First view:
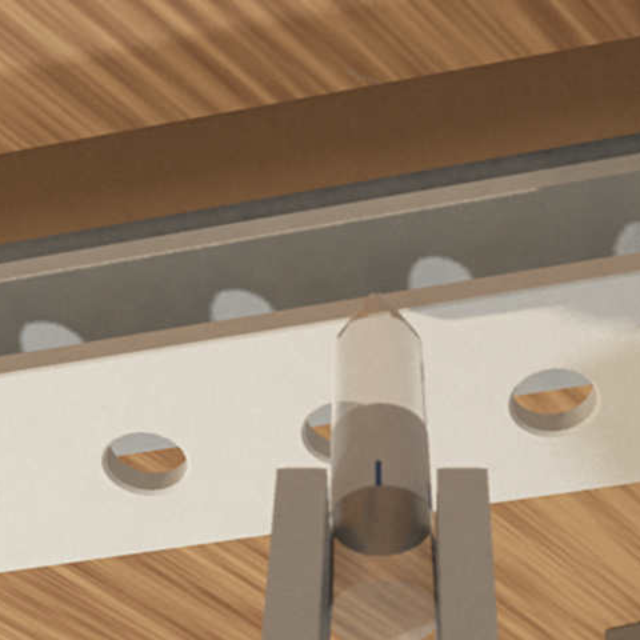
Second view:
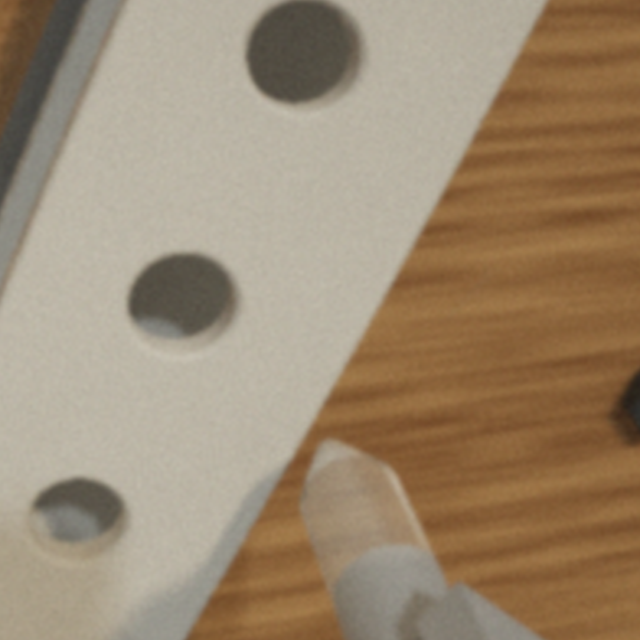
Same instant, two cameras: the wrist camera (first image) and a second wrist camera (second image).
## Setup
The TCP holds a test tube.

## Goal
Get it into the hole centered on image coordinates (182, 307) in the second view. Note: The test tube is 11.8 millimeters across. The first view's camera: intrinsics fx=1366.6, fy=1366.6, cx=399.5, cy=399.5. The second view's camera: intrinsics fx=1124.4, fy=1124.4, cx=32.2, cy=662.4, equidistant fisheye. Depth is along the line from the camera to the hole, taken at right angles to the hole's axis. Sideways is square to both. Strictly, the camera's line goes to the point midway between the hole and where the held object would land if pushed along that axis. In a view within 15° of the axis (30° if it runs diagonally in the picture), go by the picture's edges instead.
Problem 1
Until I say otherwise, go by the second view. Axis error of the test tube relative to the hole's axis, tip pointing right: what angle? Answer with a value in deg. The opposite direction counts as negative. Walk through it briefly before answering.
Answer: Tip at [329, 450]
30 mm back along its center line: [394, 607]
If it were straight, that would be at [400, 602]
The difference has a component of 7.5 px left
At about 9.69 px/mm, that's 7.5 / 9.69 = 0.8 mm
Its rear end leans asin(0.8 / 30) = 2° that way, so its tip points right
=> 2
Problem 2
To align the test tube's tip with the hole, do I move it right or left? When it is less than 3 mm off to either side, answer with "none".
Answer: left
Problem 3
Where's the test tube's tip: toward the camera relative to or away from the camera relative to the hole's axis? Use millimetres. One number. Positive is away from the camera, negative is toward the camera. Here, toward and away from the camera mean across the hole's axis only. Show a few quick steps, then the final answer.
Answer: The second view: tip at [329, 450], hole at [182, 307]
The first view: tip at [376, 301], hole at [346, 434]
Let g be the gap along the axis, d the offset away from the second view's camera, and s the offset to the right in the second view
s ≈ 8.8 mm
In the second view it looks 22.4 mm out along the axis: 0.42 g + 0.9 d - 0.07 s = 22.4
In the first view it looks -18.4 mm out along the axis: 0.68 g - 0.65 d - 0.33 s = -18.4
Solving: g = 1.1 mm, d = 25.0 mm
=> 25.0
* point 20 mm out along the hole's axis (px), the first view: [342, 533]
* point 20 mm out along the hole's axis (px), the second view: [214, 388]
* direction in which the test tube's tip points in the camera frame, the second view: [-0.02, -0.68, 0.74]
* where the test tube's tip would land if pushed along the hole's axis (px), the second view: [326, 445]
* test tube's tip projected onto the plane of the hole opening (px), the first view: [376, 296]
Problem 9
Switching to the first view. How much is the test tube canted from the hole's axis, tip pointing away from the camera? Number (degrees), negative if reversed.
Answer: 0
